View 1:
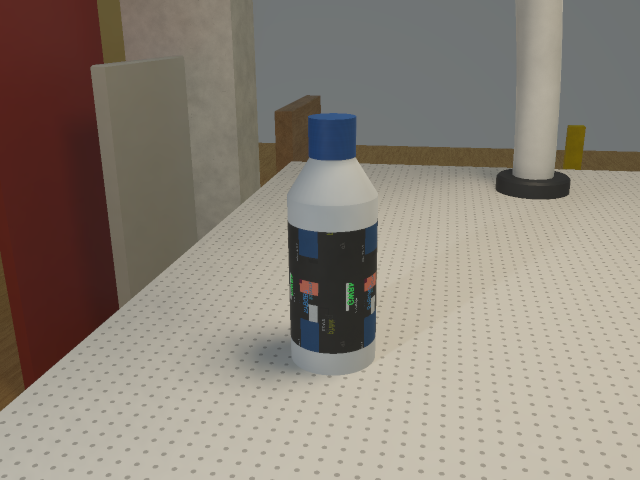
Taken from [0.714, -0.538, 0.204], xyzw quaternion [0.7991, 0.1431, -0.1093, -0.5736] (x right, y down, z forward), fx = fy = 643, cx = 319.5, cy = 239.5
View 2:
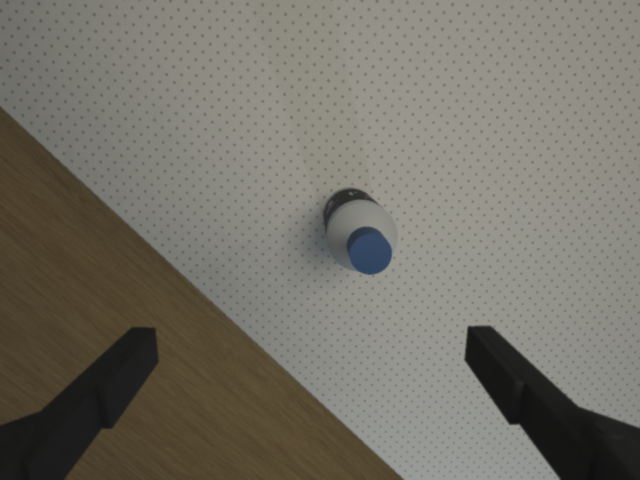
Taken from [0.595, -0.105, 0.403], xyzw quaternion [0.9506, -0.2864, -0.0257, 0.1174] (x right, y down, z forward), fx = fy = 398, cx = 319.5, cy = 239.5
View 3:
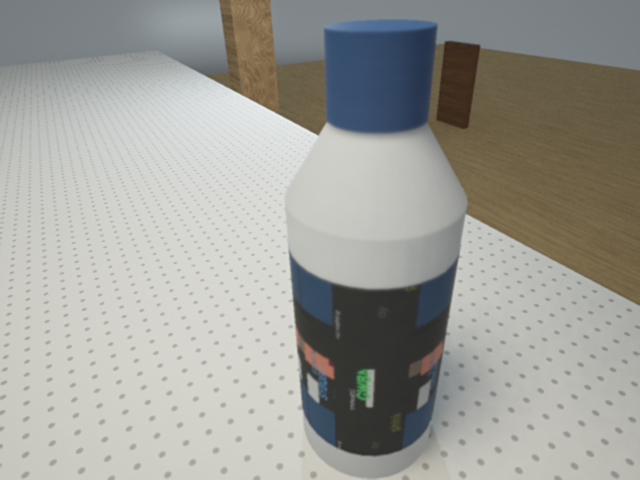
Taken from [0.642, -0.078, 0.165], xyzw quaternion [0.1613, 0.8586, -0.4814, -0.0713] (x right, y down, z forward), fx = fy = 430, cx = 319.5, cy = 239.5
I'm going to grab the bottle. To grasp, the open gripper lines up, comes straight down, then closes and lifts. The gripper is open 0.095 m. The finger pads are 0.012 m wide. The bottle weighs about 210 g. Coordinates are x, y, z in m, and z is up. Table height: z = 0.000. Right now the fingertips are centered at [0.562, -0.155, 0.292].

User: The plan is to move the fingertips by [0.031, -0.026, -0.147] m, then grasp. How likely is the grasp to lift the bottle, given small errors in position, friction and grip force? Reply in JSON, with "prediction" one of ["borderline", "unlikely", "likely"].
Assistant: {"prediction": "likely"}

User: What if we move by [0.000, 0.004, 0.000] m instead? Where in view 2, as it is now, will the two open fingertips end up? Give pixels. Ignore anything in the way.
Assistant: [150, 335] and [459, 334]
